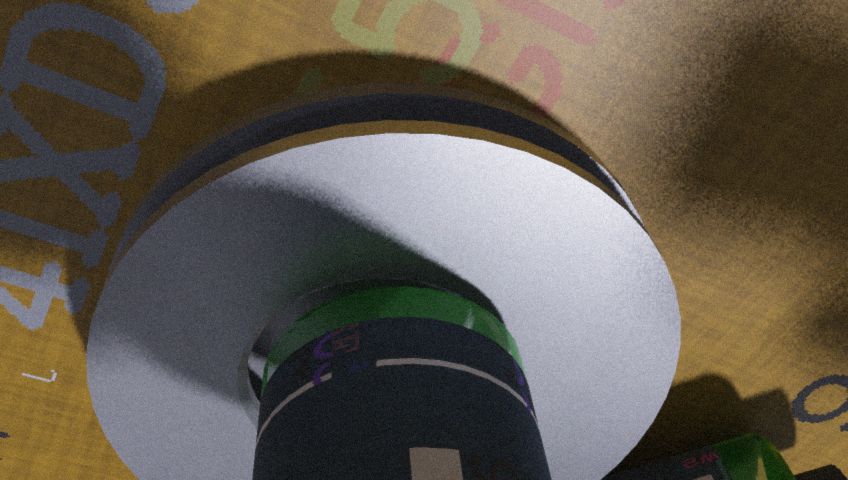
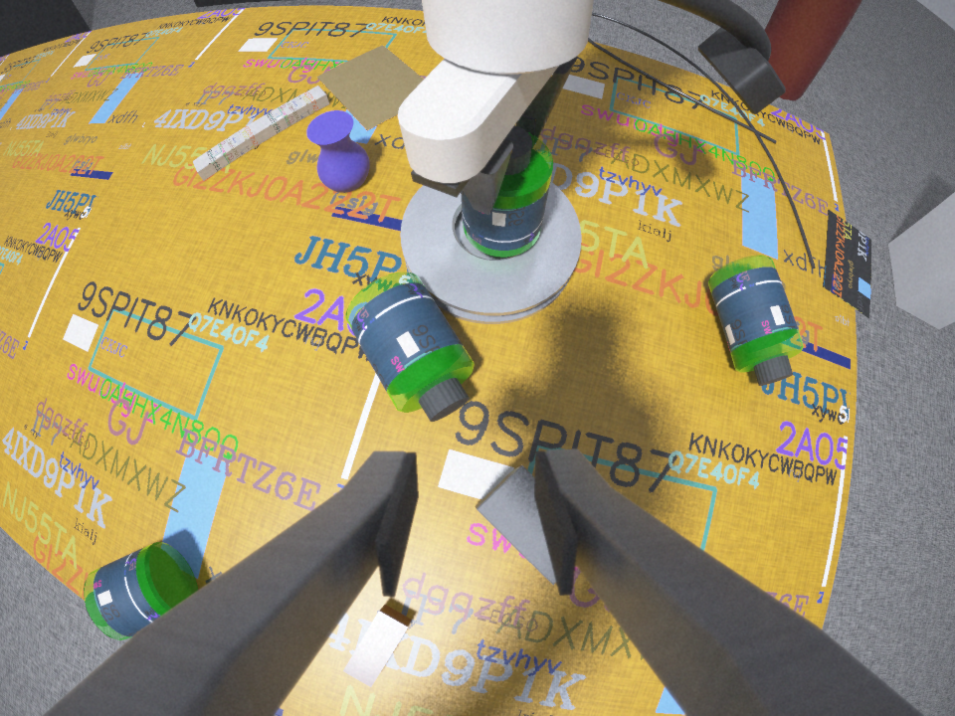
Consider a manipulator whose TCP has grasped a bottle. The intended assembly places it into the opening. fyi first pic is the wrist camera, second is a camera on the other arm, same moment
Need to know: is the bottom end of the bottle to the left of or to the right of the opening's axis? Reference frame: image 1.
Right
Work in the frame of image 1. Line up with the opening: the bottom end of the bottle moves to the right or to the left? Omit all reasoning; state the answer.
Left
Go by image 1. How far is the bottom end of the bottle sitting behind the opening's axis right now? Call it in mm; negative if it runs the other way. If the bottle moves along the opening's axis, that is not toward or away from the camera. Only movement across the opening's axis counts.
-4.0
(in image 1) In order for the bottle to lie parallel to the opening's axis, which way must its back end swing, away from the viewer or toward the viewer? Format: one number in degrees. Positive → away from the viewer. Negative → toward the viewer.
-1
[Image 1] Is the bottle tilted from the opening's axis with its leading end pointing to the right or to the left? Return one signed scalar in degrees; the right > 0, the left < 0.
1
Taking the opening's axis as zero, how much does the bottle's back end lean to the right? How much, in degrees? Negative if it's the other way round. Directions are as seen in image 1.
-1
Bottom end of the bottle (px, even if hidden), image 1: (393, 376)
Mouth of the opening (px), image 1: (376, 383)
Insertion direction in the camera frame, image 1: [-0.10, -0.59, 0.80]
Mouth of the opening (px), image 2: (494, 224)
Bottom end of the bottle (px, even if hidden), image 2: (502, 225)
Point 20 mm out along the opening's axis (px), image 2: (495, 205)
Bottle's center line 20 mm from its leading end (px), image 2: (503, 205)
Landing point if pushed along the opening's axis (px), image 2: (501, 227)
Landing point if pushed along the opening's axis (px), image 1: (392, 366)
